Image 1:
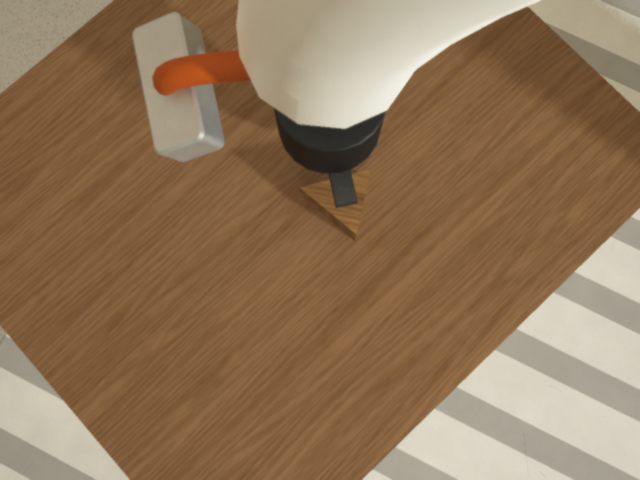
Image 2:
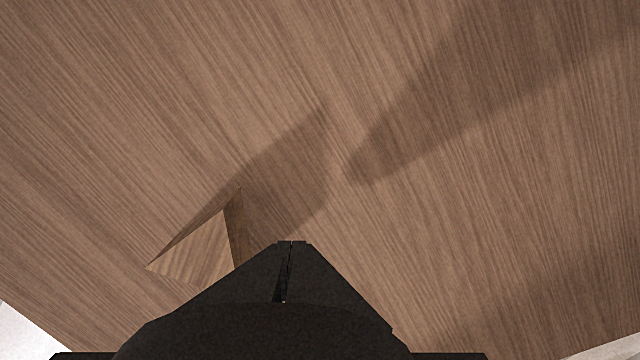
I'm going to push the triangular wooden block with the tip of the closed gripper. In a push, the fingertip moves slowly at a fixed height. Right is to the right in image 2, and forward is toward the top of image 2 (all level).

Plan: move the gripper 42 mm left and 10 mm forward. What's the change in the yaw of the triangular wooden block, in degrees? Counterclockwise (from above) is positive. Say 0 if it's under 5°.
35

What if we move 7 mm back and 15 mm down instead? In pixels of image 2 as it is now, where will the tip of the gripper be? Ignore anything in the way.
[295, 244]

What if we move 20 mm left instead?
[246, 251]
